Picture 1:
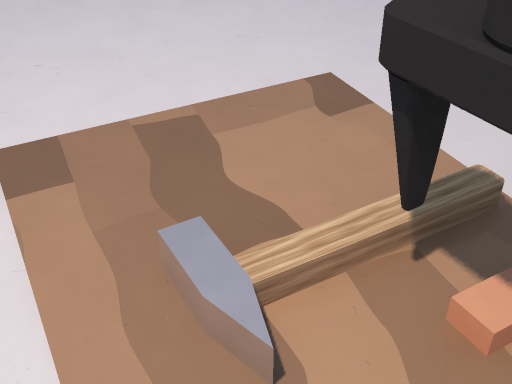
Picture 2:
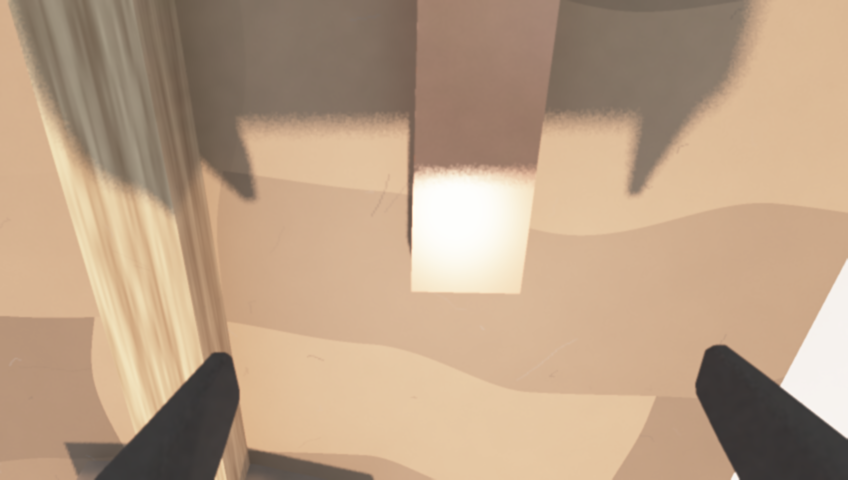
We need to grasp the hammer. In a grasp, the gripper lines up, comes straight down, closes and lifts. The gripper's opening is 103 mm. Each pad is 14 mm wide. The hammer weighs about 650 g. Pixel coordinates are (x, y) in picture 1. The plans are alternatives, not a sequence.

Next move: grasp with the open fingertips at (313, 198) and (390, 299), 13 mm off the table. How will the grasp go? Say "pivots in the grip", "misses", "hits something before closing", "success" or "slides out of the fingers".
pivots in the grip

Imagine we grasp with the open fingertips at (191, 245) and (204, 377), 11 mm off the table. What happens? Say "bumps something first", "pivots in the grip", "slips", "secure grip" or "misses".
bumps something first
